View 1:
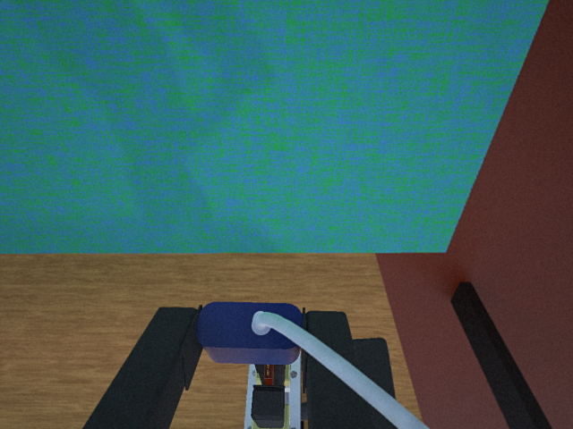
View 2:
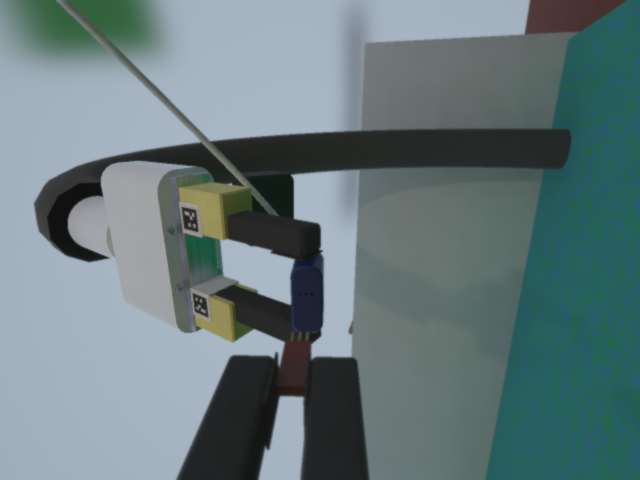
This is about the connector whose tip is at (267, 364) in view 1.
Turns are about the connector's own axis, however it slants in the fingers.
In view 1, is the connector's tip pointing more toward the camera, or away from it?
Toward
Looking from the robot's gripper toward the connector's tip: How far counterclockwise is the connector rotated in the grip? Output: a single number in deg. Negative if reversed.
0
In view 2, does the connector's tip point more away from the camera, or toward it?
Away
